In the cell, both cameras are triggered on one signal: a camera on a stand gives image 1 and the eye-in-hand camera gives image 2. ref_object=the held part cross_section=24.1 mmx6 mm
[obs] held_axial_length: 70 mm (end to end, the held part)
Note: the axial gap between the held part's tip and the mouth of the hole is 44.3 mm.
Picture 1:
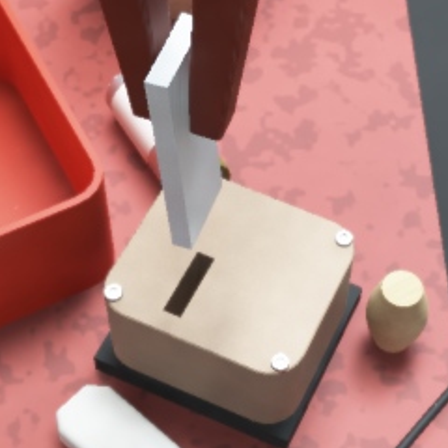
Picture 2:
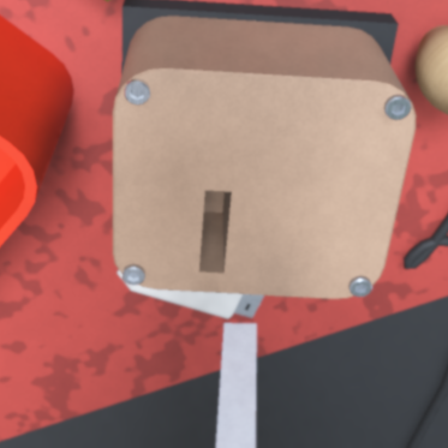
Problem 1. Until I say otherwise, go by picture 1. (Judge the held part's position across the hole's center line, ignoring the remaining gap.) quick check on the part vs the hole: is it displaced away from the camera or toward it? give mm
toward the camera, 3.5 mm
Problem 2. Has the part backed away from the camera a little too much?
No
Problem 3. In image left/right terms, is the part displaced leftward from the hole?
No
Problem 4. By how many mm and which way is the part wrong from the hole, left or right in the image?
3.6 mm right
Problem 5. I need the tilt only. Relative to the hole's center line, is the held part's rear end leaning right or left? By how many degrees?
3.3 degrees left
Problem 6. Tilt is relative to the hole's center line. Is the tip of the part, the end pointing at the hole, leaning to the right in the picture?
Yes
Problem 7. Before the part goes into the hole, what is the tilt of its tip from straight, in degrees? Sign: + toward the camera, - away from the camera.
+1.5°
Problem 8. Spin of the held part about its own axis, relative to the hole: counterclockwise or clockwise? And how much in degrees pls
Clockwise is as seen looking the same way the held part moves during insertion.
5.2 degrees counterclockwise
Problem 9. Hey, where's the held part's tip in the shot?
(197, 215)
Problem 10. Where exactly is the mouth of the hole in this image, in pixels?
(189, 284)
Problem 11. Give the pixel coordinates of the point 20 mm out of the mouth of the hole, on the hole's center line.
(187, 250)
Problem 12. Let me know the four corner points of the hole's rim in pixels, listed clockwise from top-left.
(197, 251), (215, 258), (180, 317), (162, 310)
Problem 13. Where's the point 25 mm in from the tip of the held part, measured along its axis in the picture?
(190, 162)
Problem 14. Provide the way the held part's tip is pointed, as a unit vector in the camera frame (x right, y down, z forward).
[-0.01, 0.59, 0.81]
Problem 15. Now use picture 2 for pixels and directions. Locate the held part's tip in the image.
(240, 369)
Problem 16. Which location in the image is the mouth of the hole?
(214, 233)
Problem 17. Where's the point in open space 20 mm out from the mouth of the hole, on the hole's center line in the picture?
(215, 284)
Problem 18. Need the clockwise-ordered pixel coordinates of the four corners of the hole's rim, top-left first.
(204, 190), (231, 191), (224, 273), (198, 271)
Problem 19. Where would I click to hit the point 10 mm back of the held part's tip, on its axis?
(239, 410)
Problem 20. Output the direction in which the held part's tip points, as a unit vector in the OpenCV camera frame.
[0.06, -0.48, 0.87]
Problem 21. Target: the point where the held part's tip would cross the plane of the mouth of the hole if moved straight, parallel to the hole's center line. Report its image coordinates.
(234, 238)
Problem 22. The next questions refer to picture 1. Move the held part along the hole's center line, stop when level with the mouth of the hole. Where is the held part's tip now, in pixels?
(201, 292)
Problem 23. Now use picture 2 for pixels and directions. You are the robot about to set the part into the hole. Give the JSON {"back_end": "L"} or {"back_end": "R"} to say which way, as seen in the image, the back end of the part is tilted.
{"back_end": "L"}
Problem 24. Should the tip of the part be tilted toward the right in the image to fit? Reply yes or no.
no
